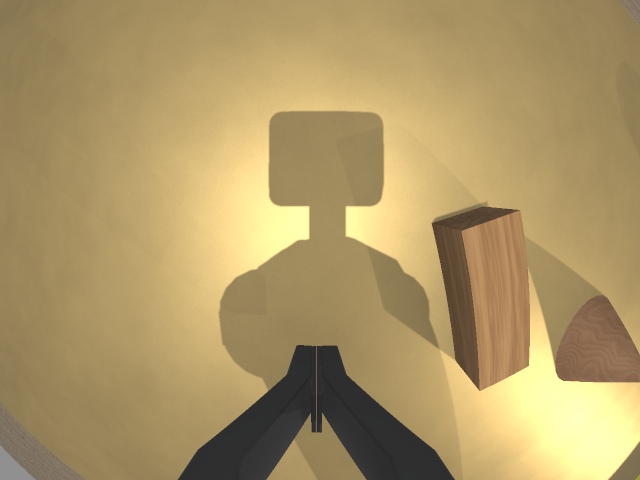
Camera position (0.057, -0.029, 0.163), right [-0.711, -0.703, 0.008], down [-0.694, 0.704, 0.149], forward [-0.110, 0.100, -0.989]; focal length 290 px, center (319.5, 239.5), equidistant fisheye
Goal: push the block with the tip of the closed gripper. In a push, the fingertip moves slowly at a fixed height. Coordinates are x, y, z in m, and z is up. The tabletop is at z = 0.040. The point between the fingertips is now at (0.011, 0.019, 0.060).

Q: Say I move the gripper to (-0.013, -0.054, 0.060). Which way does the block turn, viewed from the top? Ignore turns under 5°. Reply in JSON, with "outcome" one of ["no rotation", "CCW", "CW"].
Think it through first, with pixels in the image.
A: The push goes from (316, 364) to (481, 278).
In the image, it goes mostly right.
The center of mass is at (486, 298). Projected to the push's height, it's at (493, 302).
The push's line passes above the center of mass.
Pushing right, above the center of mass, turns it clockwise.
Answer: {"outcome": "CW"}

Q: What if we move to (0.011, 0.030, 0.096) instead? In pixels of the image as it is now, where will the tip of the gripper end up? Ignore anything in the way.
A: (293, 440)

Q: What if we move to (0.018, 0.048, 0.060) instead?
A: (258, 391)
